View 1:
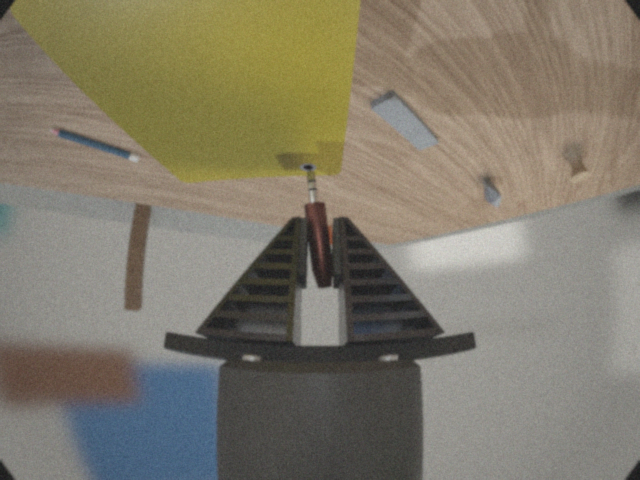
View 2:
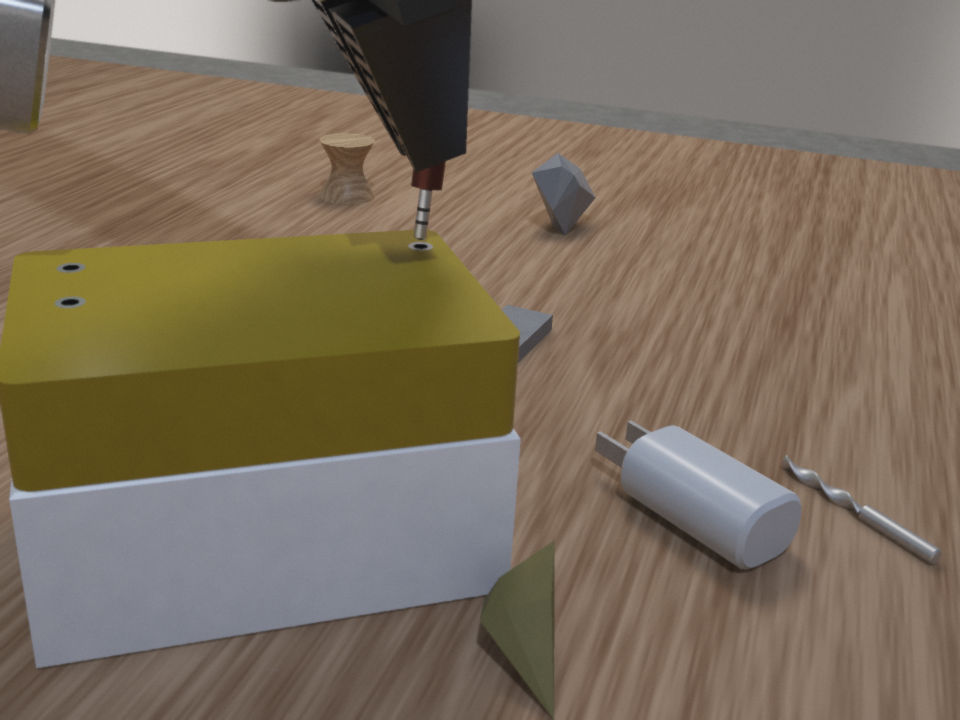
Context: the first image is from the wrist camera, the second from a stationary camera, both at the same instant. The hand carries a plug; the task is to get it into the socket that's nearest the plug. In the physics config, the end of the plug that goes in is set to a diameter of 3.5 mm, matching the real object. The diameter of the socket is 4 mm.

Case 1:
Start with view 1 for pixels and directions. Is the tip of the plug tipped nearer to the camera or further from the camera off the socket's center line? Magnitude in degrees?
nearer, 8 degrees

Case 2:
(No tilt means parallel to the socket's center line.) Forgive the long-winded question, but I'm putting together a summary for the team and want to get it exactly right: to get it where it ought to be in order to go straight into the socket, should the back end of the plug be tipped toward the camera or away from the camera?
Toward

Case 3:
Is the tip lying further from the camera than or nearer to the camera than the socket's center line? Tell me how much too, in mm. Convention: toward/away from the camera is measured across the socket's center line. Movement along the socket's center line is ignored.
nearer, 0.2 mm

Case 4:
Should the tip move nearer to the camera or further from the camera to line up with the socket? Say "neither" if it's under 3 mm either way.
neither

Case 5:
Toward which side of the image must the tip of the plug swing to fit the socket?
Right
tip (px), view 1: (310, 171)
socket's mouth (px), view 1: (308, 167)
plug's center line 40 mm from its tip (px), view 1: (322, 271)
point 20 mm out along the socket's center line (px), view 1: (307, 213)
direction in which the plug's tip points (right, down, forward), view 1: [-0.12, -0.99, 0.07]
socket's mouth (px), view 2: (420, 246)
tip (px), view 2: (419, 238)
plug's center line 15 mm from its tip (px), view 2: (427, 183)
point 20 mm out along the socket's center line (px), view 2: (422, 174)
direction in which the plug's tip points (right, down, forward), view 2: [-0.15, 0.95, 0.28]
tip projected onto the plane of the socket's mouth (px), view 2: (419, 245)
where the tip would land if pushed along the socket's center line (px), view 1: (310, 167)
